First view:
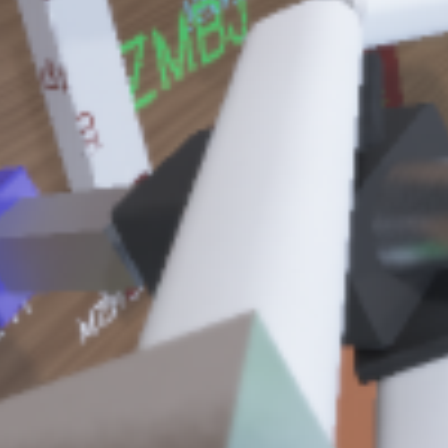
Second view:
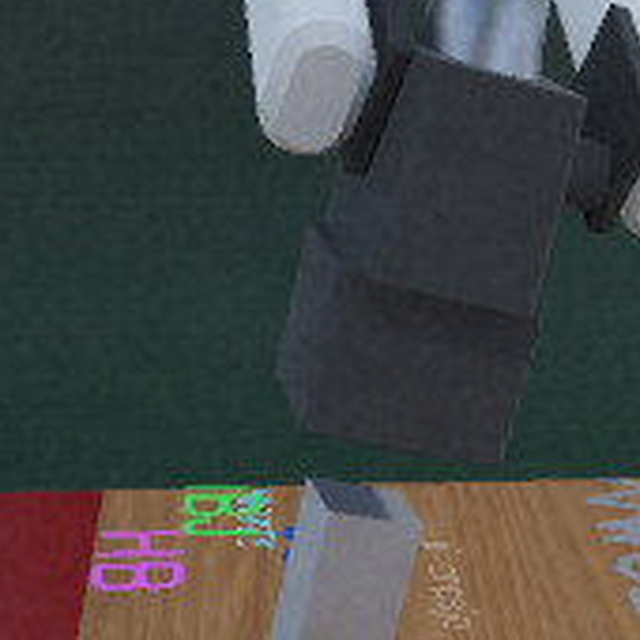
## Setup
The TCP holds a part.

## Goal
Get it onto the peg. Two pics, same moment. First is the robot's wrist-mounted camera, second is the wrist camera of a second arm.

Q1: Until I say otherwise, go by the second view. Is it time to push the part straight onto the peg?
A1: Not yet. Twist the part 4° counterclockwise, as seen from its tail end. Then push it straight on.
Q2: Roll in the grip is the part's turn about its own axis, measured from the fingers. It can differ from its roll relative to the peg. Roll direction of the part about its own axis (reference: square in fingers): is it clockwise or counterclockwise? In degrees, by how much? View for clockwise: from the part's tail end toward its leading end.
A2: clockwise, 3°
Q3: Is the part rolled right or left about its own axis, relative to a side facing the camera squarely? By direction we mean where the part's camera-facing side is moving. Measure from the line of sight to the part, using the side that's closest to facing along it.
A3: right
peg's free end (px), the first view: (143, 235)
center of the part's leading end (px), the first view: (188, 232)
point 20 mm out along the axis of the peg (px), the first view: (252, 226)
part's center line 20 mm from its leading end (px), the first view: (307, 223)
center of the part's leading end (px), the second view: (385, 419)
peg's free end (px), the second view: (365, 501)
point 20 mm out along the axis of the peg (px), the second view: (413, 309)
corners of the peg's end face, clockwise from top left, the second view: (307, 476), (398, 490), (424, 526), (329, 512)
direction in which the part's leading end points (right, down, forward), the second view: [-0.27, 0.89, 0.38]
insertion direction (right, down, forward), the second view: [-0.27, 0.89, 0.38]
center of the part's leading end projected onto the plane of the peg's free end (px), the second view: (364, 500)
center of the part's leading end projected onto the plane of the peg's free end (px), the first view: (143, 235)
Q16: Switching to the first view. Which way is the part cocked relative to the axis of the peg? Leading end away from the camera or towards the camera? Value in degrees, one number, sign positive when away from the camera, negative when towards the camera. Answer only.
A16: 0
